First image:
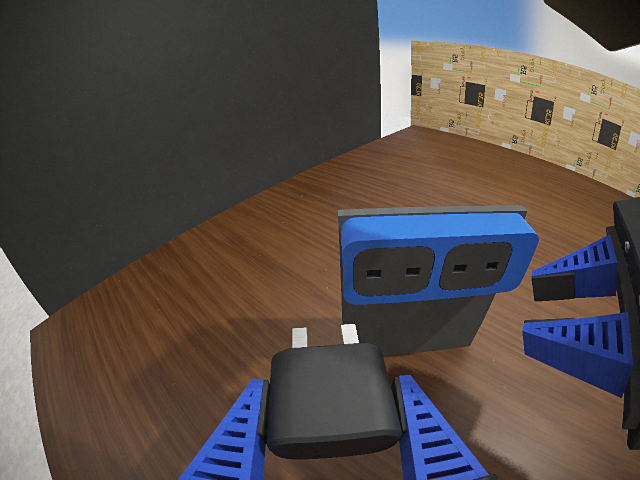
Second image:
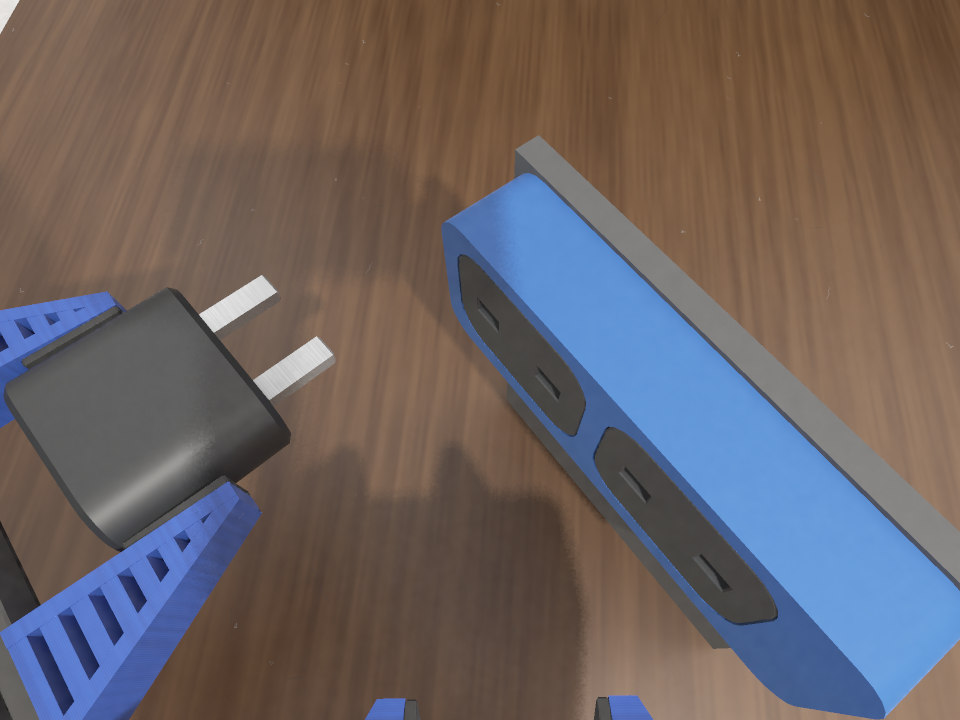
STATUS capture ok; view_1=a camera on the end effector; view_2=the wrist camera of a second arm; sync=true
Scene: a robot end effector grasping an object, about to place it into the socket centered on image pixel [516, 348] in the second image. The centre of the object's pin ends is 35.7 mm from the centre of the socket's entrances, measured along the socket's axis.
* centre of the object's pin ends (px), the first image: (323, 328)
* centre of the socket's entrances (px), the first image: (393, 273)
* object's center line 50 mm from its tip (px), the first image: (333, 430)
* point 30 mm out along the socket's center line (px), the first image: (403, 315)
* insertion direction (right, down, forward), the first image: [0.03, -0.59, 0.80]
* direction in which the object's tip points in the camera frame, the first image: [-0.06, -0.52, 0.85]
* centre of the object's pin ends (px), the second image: (299, 317)
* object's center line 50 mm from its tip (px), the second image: (101, 449)
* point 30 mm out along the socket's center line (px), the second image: (408, 423)
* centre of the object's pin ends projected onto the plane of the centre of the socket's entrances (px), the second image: (423, 240)
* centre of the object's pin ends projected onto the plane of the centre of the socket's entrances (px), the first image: (325, 275)

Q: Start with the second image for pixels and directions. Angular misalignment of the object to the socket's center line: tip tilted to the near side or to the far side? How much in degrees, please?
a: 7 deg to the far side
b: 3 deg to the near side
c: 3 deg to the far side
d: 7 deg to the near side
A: a

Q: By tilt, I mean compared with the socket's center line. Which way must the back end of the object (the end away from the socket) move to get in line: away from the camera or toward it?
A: Away from the camera

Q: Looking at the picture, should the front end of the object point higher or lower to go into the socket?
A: lower

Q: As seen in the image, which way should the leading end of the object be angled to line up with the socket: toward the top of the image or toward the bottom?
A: bottom

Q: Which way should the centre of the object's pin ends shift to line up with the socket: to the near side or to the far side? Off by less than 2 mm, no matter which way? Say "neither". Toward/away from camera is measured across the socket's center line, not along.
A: near side

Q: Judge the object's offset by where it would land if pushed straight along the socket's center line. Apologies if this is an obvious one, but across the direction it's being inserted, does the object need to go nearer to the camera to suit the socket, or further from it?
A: nearer
